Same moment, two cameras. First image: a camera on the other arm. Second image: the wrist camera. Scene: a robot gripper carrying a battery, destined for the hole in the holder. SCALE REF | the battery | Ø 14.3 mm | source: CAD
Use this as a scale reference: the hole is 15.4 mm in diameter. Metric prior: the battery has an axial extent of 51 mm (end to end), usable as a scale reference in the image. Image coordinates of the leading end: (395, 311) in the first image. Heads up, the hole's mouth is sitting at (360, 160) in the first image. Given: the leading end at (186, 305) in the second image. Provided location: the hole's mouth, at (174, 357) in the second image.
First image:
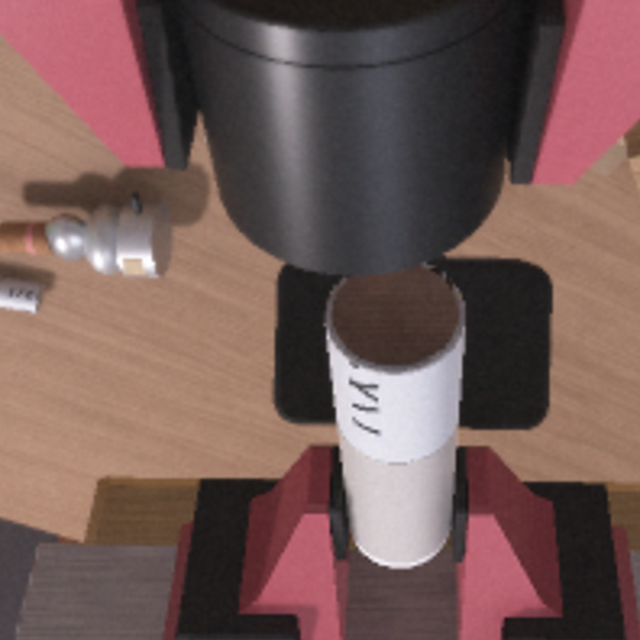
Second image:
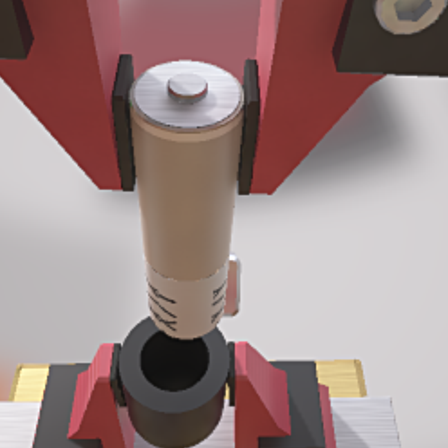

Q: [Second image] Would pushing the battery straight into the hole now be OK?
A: Not yet. Move the battery 2.6 mm to the left. Then push it straight in.
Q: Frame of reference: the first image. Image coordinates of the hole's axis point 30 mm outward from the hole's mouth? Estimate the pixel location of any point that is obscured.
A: (372, 353)
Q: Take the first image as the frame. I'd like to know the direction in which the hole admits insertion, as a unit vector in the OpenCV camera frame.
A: [-0.01, -0.66, -0.75]
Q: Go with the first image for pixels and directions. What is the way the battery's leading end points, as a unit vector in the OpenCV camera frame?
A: [-0.01, -0.66, -0.75]
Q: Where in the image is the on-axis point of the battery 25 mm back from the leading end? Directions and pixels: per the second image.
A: (187, 222)
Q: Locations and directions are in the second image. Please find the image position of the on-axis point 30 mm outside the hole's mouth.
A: (172, 282)
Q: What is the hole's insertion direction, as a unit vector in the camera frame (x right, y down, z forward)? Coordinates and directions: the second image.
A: [-0.06, 0.65, 0.76]
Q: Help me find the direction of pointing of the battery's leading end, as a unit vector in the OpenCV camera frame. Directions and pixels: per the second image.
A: [-0.06, 0.65, 0.76]
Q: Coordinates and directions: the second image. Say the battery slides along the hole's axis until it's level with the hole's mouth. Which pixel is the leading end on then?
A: (186, 358)
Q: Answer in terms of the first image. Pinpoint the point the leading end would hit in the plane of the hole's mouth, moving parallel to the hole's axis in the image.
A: (391, 160)
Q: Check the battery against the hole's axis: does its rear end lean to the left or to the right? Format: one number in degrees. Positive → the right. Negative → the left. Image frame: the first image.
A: 0
